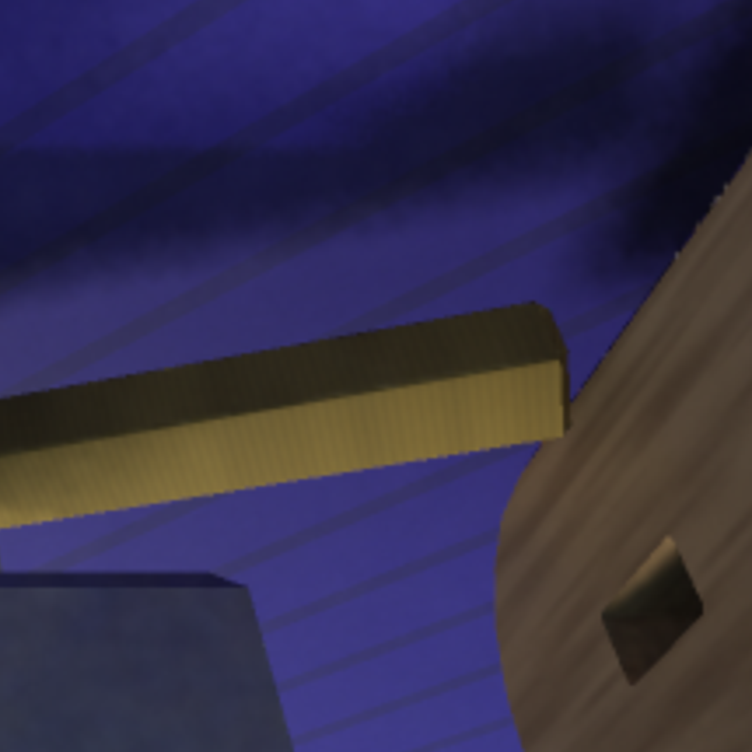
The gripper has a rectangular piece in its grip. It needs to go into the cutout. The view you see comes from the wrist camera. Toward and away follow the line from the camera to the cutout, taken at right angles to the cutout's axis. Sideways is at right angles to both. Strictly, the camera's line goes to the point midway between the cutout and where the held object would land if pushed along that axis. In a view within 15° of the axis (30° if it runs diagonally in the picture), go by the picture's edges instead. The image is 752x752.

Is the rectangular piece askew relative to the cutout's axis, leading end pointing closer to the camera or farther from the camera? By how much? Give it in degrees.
19° closer
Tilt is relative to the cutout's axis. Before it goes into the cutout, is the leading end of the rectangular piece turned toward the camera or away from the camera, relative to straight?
toward
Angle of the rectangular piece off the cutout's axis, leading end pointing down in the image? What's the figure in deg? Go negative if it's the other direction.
-9
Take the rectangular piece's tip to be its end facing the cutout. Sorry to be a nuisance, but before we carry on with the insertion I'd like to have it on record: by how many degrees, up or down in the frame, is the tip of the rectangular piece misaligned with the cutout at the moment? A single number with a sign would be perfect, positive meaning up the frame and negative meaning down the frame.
+9°
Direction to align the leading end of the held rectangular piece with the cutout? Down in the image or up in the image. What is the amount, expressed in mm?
10.4 mm down
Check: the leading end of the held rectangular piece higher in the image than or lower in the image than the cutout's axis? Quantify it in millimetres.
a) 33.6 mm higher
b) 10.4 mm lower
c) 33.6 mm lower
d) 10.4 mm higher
d
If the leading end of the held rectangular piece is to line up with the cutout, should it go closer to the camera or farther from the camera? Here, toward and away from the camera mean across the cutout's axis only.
Closer
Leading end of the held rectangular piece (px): (561, 367)
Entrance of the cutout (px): (650, 612)
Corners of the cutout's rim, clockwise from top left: (670, 533), (706, 610), (630, 689), (599, 614)
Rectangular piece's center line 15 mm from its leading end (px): (234, 424)
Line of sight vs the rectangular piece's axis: 81°
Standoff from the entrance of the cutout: 1.4 mm
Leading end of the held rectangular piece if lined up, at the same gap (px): (617, 612)
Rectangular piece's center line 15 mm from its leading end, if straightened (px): (241, 367)
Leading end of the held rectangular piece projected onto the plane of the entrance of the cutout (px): (592, 367)
